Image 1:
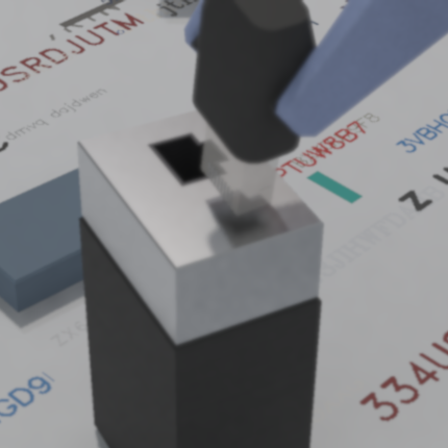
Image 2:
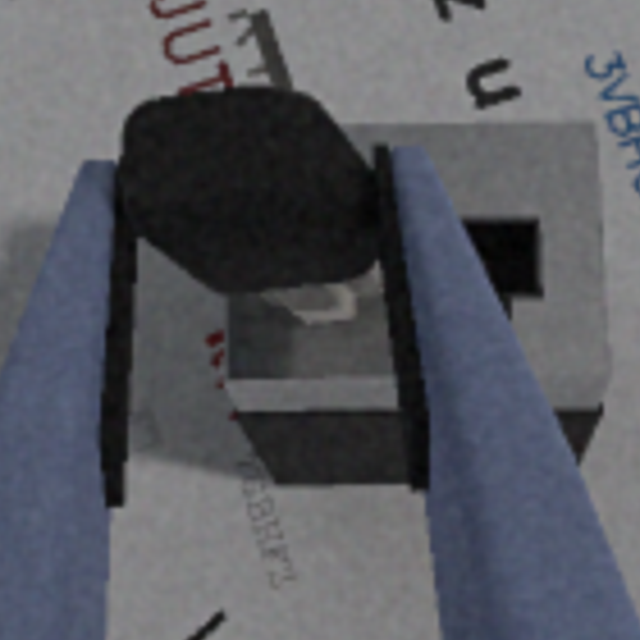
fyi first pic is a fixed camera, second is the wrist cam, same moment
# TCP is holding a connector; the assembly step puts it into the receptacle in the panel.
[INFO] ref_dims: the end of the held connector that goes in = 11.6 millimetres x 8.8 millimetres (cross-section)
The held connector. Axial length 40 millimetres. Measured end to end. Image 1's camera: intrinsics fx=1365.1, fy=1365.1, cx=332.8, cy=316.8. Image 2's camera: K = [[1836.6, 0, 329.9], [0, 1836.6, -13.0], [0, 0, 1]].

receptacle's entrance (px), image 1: [186, 158]
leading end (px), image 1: [235, 186]
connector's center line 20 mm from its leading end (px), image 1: [248, 98]
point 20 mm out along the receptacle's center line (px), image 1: [186, 58]
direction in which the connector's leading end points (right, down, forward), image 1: [-0.15, 0.61, 0.78]
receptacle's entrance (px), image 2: [474, 258]
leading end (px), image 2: [328, 268]
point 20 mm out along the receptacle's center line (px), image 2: [478, 204]
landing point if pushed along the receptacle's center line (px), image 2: [330, 276]
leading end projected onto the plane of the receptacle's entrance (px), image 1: [235, 202]

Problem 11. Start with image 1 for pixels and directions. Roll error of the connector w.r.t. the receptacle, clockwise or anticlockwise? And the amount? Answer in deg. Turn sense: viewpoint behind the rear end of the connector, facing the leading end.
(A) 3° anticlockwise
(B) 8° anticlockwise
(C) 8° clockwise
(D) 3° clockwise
A

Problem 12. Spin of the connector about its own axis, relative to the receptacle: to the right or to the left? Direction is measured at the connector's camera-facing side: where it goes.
right

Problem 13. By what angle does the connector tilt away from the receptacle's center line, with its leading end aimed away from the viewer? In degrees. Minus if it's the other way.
+11

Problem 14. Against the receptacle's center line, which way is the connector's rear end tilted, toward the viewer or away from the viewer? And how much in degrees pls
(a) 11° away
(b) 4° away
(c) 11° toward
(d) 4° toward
c

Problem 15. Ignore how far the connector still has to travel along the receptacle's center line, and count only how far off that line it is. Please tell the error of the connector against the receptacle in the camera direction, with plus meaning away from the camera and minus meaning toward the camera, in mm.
-12.4 mm

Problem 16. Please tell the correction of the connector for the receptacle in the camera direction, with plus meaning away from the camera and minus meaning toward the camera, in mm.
+12.4 mm

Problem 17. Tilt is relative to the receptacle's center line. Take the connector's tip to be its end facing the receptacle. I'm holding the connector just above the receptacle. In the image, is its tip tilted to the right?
No

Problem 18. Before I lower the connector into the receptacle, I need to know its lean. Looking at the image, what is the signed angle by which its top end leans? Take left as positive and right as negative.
-5°

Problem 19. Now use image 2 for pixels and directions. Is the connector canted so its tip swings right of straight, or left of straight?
Right

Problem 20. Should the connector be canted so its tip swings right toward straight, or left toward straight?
Left
